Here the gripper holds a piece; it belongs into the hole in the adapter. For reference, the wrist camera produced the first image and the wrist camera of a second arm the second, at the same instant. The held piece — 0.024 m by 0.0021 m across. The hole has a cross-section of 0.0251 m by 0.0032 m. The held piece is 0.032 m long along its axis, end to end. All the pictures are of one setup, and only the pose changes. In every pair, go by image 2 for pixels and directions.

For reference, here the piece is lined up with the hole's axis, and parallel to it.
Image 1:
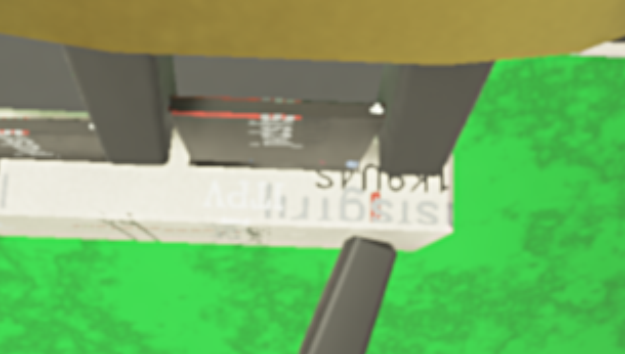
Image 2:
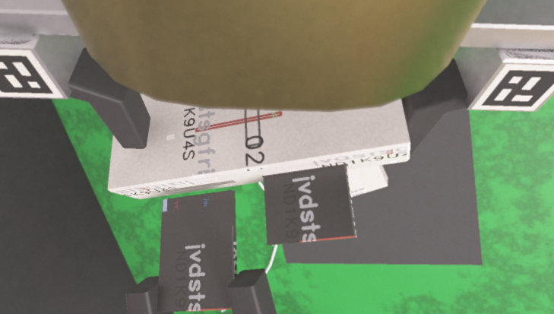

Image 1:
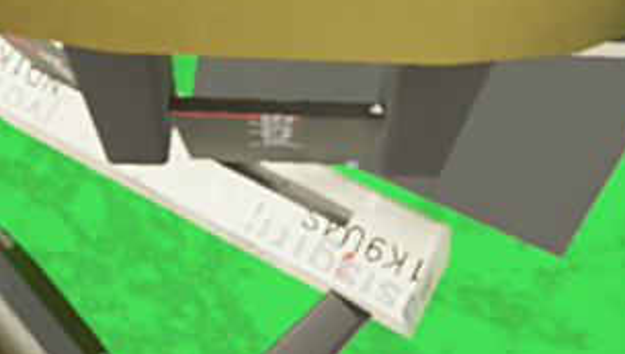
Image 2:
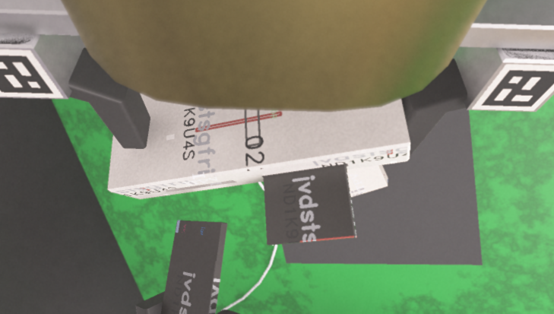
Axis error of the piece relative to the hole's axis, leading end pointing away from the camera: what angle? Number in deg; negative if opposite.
-5
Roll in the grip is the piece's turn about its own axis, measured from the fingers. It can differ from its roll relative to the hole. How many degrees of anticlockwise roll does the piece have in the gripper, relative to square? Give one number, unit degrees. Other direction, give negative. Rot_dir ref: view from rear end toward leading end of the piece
0
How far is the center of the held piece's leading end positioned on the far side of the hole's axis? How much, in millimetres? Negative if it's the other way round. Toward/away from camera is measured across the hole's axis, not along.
+1.9
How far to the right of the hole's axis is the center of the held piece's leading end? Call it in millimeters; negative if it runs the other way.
+0.9

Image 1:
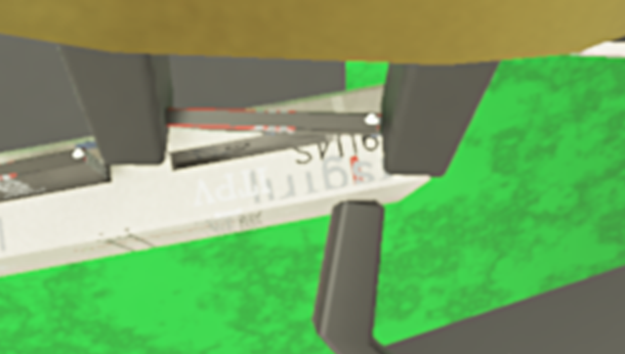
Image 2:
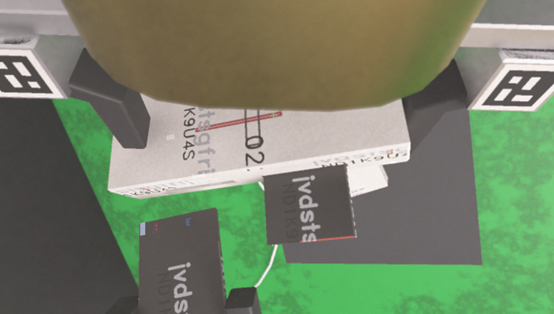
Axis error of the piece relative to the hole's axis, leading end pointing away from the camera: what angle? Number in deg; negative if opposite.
+10
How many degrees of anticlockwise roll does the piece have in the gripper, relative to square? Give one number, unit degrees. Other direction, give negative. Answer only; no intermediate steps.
0
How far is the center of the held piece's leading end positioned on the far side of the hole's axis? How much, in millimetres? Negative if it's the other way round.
+3.8
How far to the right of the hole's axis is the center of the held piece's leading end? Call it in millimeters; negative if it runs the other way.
-5.7

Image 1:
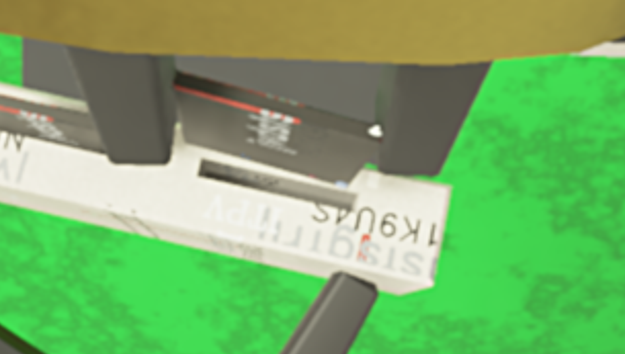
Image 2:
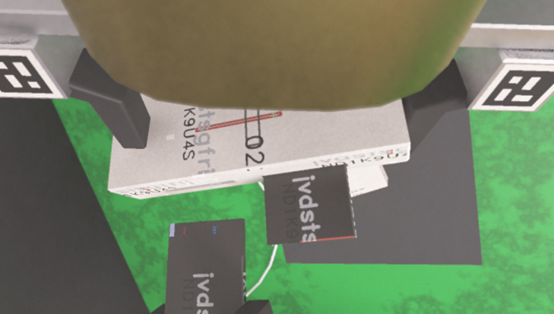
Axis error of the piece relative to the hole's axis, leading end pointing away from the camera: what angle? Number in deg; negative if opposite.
-2
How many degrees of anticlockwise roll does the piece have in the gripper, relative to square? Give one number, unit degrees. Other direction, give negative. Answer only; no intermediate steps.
-13
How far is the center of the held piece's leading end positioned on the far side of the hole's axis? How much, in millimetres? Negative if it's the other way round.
+0.5
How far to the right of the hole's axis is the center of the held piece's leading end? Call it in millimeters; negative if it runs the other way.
+2.6

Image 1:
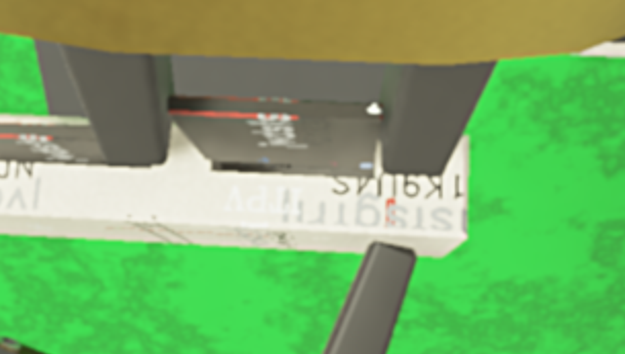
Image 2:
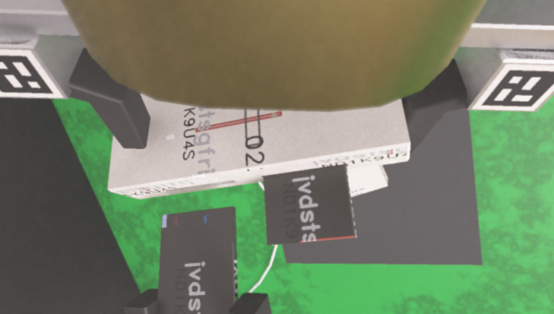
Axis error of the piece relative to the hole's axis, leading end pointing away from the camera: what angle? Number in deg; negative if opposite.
0
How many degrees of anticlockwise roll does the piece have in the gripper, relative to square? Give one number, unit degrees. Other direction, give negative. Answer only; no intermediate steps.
-1
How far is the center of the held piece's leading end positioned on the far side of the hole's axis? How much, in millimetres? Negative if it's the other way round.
-0.1
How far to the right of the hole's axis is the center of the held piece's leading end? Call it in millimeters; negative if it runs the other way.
0.0

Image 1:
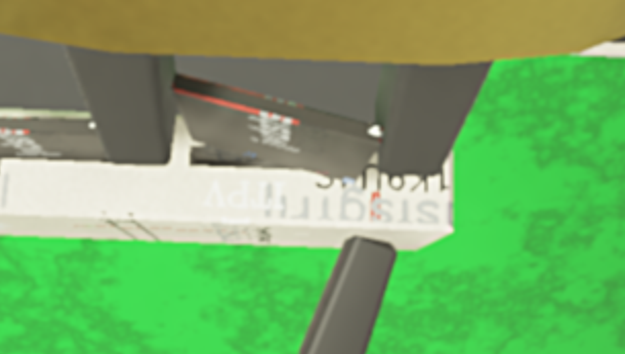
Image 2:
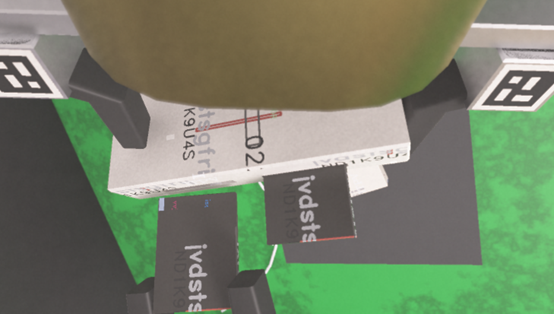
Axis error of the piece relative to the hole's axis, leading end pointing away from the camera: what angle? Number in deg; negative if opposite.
0
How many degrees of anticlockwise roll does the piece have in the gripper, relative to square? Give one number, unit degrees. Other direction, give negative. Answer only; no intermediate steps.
-13
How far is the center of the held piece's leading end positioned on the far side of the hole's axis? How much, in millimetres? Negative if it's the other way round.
-0.1
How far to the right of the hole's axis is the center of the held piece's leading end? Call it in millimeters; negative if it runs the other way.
0.0
